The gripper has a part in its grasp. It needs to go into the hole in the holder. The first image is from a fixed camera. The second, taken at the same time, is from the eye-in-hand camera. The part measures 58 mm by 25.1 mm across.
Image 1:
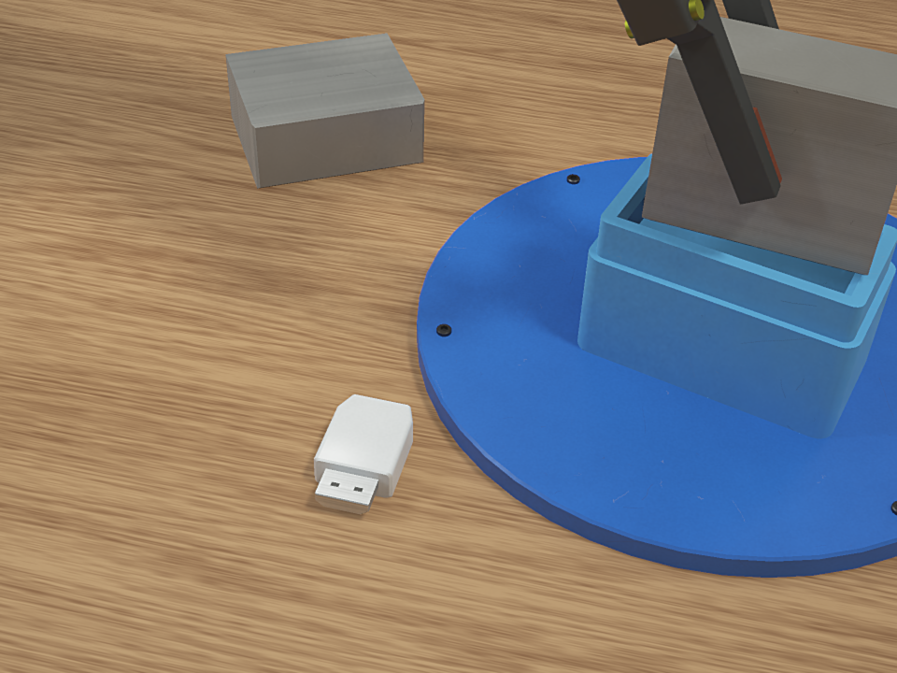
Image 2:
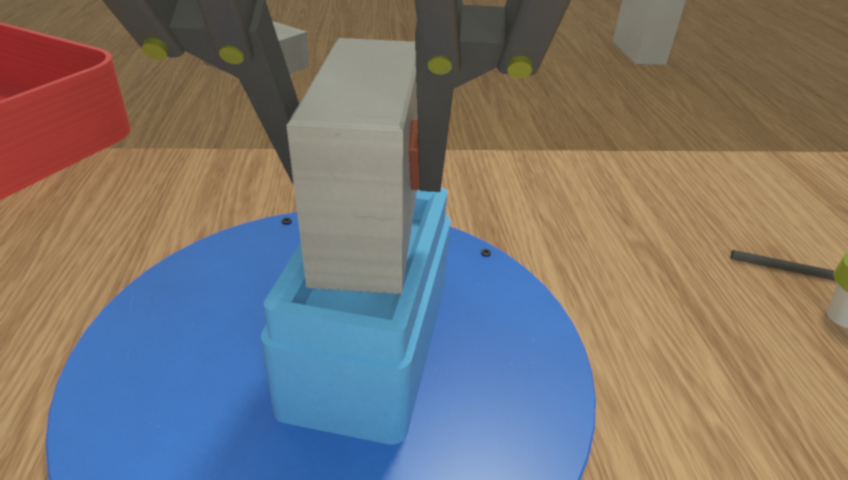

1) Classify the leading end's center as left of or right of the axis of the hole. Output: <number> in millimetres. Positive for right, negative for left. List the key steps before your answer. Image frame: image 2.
Leading end at [369, 229], hole at [368, 239]
Gap along the axis ≈ 1.8 mm
Pushed straight in, it lands at [369, 234]
Its miss has a component of 1.7 px right
Scale that way ≈ 3.34 px/mm
Offset = 1.7 / 3.34 = 0.5 mm
Answer: 0.5
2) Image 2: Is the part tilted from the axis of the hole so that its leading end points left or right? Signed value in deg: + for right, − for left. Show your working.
Leading end at [369, 229]
30 mm back along its center line: [366, 139]
If it were straight, that would be at [369, 139]
The difference has a component of 2.7 px left
At about 3.71 px/mm, that's 2.7 / 3.71 = 0.7 mm
Its back end leans asin(0.7 / 30) = 1° that way, so its leading end points right
Answer: 1
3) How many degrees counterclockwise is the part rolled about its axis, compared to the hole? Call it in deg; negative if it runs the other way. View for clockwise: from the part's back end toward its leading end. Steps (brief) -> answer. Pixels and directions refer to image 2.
Across its leading end, its midline runs from [331, 227] to [408, 231]
Matched to the hole, that would run from [332, 224] to [407, 234]
So it's rolled about 7° counterclockwise
Answer: 7
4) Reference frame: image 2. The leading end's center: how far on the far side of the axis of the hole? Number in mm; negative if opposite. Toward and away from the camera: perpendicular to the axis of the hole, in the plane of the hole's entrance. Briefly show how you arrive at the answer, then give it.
Image 2: leading end at [369, 229], hole at [368, 239]
Image 1: leading end at [761, 222], hole at [749, 224]
Let g be the gap along the axis, d the offset away from image 2's camera, and s the offset to the right in image 2
s ≈ 0.5 mm
In image 2 it looks 3.1 mm out along the axis: 0.8 g + 0.6 d = 3.1
In image 1 it looks 2.8 mm across the axis (right is positive): 1.0 d + 0.06 s = 2.8
Solving: g = 1.8 mm, d = 2.8 mm
Answer: 2.8
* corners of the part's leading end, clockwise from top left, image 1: [668, 173], [876, 225], [864, 275], [645, 218]
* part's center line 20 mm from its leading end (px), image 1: [777, 156]
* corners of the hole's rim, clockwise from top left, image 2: [354, 183], [428, 194], [386, 313], [290, 296]
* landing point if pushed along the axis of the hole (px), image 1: [760, 227]
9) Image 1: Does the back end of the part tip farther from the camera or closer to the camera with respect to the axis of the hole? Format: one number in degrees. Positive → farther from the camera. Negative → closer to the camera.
1
